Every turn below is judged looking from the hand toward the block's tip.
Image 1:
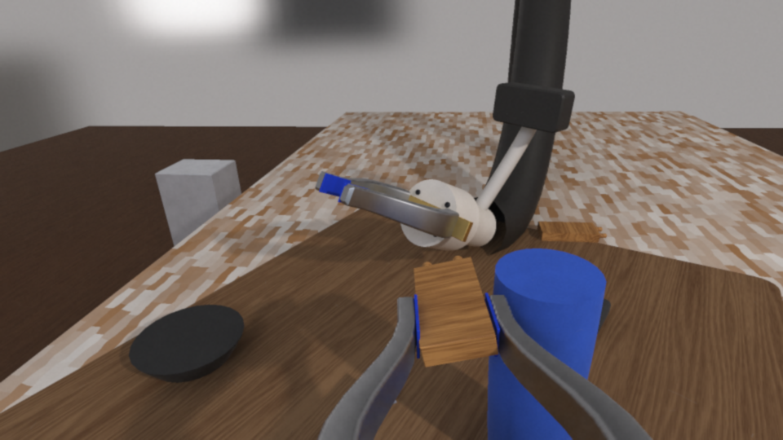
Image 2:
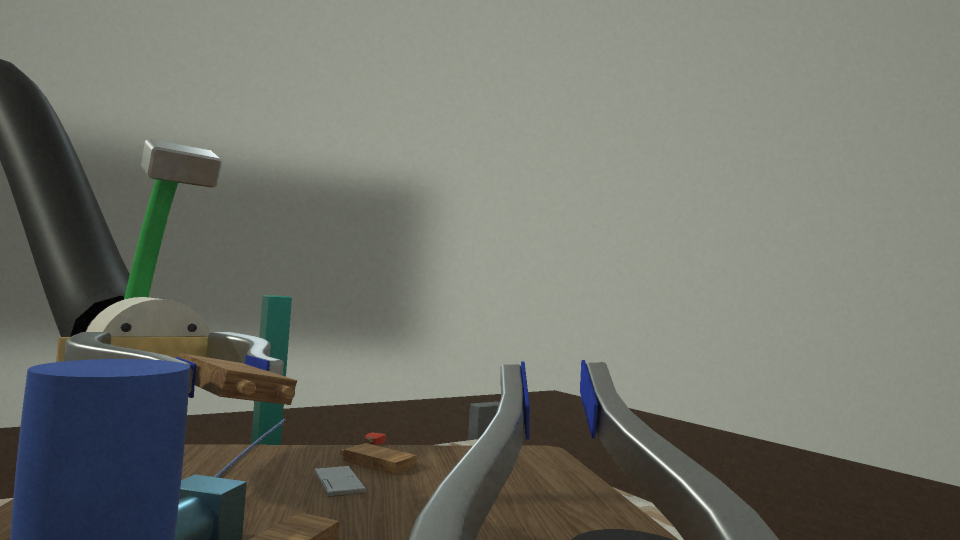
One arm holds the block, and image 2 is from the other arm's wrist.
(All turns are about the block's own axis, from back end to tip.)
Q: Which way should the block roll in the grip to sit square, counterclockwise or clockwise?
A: Clockwise
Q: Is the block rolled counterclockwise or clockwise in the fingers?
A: Counterclockwise
